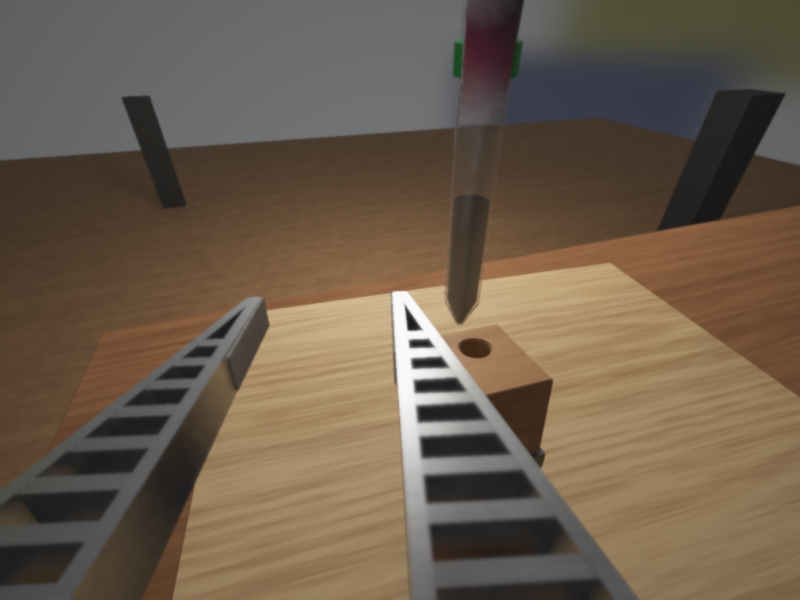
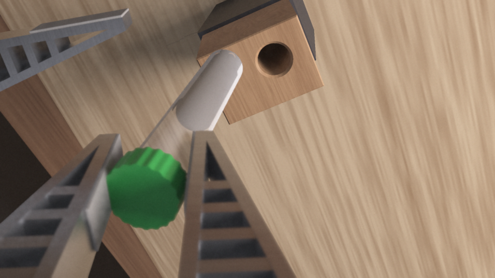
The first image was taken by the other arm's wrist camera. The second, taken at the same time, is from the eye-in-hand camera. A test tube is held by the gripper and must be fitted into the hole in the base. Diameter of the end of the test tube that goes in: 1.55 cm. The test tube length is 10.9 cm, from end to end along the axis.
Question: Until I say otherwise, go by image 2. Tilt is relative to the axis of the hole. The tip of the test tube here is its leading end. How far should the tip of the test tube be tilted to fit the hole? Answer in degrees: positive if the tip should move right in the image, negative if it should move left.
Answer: -11.0°
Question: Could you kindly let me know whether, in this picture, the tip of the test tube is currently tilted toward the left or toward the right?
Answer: The tip is tilted toward the right.
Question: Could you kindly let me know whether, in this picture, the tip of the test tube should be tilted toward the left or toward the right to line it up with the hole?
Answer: The tip should be tilted toward the left.
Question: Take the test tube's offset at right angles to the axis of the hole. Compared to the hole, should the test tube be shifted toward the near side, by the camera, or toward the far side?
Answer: Toward the far side, 12.4 mm.
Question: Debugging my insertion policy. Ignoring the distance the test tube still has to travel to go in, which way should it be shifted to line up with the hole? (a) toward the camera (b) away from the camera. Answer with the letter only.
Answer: b
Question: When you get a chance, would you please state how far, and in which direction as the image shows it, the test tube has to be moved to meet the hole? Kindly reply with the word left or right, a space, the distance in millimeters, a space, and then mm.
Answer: right 20.1 mm
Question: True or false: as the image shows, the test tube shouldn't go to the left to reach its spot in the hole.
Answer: True
